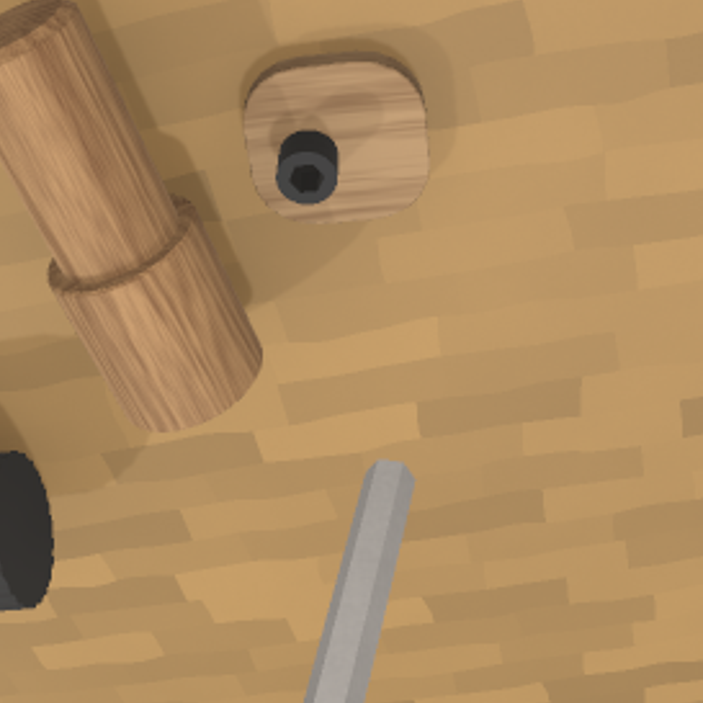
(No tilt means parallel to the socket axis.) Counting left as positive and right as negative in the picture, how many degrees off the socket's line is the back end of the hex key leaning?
10.6°
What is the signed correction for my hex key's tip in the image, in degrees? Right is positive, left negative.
-10.6°
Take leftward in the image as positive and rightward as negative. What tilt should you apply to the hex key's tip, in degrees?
10.6°
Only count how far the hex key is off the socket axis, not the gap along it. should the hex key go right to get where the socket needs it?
no
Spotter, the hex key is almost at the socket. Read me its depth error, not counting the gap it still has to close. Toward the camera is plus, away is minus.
+11.4 mm
